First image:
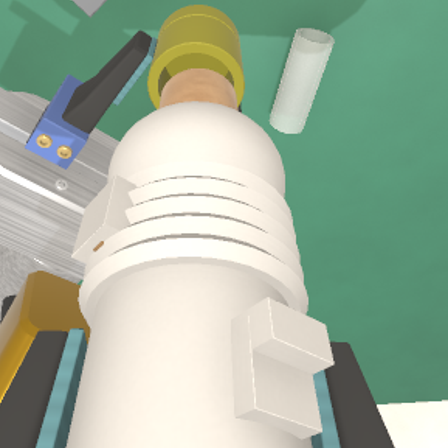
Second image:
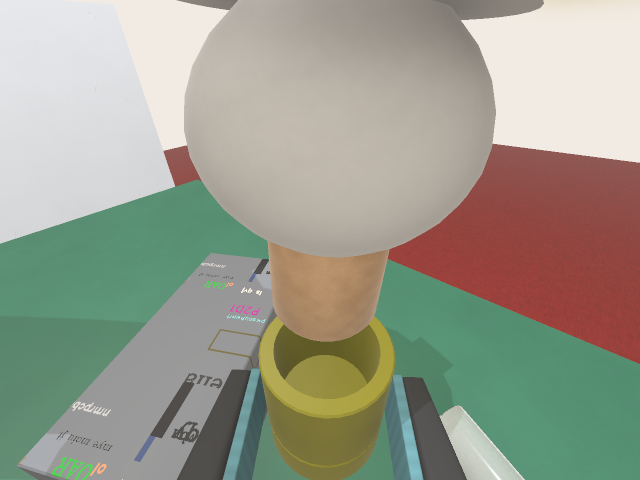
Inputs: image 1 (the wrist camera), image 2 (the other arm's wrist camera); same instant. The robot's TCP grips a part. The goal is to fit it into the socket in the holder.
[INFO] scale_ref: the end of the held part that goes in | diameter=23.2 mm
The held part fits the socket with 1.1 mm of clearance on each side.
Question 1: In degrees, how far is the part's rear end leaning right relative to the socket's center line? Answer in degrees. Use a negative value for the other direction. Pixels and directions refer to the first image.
1
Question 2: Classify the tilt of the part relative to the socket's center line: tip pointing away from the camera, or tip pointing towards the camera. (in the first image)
towards
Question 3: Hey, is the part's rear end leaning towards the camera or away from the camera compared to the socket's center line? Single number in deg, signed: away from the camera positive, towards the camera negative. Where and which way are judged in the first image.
2
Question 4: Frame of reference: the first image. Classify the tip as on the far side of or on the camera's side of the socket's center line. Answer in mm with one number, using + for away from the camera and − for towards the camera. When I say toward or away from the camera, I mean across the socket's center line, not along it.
-3.0
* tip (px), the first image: (198, 99)
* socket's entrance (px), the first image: (196, 88)
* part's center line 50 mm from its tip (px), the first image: (195, 228)
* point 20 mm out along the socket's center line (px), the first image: (193, 122)
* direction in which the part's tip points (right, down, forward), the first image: [0.01, -0.63, 0.78]
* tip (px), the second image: (324, 299)
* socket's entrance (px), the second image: (326, 345)
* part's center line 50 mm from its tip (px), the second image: (343, 20)
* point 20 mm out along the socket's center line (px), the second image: (328, 282)
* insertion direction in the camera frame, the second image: [0.00, 0.84, 0.55]
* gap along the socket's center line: 12.2 mm
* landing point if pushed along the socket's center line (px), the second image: (323, 334)
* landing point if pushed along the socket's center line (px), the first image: (199, 80)
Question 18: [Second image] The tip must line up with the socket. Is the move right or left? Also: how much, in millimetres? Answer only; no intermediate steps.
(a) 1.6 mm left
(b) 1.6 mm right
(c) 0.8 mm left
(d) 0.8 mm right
d
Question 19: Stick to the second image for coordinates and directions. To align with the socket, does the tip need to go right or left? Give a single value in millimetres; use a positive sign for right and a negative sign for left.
0.8
